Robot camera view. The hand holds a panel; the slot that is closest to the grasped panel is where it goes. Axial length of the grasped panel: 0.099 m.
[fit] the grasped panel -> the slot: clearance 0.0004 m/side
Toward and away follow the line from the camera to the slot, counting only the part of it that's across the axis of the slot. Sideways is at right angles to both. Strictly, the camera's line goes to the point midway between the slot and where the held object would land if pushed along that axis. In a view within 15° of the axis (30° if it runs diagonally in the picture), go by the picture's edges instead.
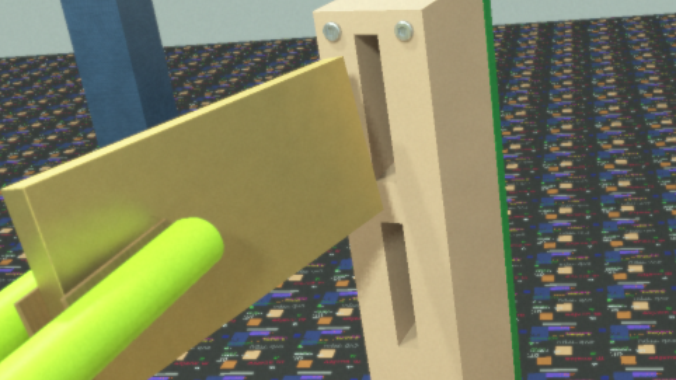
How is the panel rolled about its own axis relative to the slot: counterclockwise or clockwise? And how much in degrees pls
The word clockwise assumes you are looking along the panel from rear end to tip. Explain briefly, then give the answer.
Across its tip, its midline runs from (333, 57) to (374, 210)
Matched to the slot, that would run from (345, 56) to (363, 209)
So it's rolled about 10° counterclockwise
=> Counterclockwise, 10 degrees

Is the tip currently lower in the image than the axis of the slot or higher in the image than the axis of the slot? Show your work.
Tip at (354, 135), slot at (376, 110)
Gap along the axis ≈ 14.1 mm
Pushed straight in, it lands at (375, 117)
Its miss has a component of 5.3 px toward the bottom of the picture
Scale that way ≈ 3.53 px/mm
Offset = 5.3 / 3.53 = 1.5 mm
=> Lower

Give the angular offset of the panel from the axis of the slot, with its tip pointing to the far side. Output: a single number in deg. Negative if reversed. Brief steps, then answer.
If it were straight, the panel would be seen about 33° from end-on
It's seen about 38° from end-on
Its rear end leans 38 - 33 = 5° to the far side, so its tip points to the near side
=> -5

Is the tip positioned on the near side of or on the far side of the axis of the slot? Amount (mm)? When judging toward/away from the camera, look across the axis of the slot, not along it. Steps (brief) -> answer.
Tip at (354, 135), slot at (376, 110)
Gap along the axis ≈ 14.1 mm
Pushed straight in, it lands at (375, 117)
Its miss has a component of 5.0 px to the far side
Scale that way ≈ 2.99 px/mm
Offset = 5.0 / 2.99 = 1.7 mm
=> Far side, 1.7 mm

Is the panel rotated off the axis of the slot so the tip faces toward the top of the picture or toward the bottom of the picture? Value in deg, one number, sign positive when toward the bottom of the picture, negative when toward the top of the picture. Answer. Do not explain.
7
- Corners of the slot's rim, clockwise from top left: (353, 34), (377, 34), (397, 182), (374, 181)
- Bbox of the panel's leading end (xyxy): [324, 55, 384, 210]
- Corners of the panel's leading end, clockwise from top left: (324, 59), (343, 55), (384, 209), (365, 210)
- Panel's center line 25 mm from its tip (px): (300, 165)
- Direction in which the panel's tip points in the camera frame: [0.44, -0.33, 0.83]
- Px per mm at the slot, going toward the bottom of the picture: 3.5
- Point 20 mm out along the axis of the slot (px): (345, 135)
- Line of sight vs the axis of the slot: 31 degrees
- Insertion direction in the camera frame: [0.32, -0.39, 0.86]
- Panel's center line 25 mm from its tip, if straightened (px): (311, 171)
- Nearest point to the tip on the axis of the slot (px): (355, 127)
